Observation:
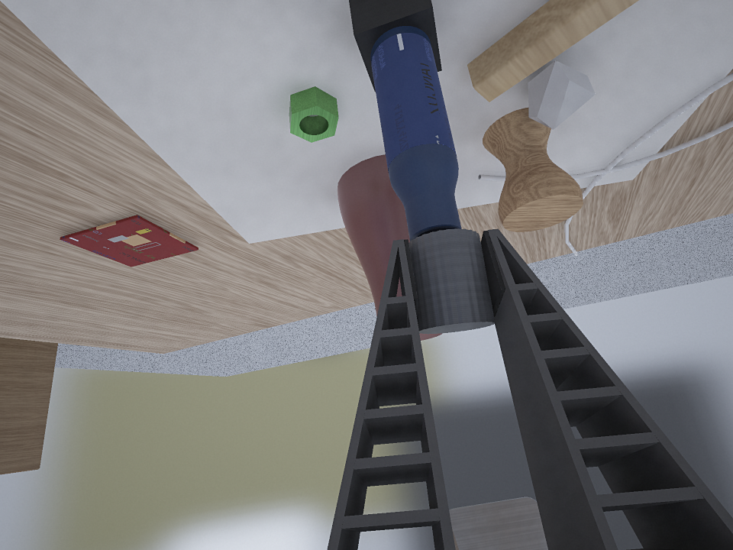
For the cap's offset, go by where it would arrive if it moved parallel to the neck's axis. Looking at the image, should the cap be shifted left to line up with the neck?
Yes
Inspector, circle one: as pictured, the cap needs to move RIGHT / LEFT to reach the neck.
Left
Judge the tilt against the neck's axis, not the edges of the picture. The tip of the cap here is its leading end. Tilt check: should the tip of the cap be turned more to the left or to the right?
left
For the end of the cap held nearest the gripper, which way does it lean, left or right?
left
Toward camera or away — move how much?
4.4 mm away from the camera.
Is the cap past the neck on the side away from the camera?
No
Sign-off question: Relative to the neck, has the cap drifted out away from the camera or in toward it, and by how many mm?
In toward the camera, 4.4 mm
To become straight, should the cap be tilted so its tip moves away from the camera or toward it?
It should be tilted so its tip moves away from the camera.
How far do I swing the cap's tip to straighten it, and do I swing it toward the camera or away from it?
4°, away from the camera
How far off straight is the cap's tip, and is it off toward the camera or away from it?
4°, toward the camera
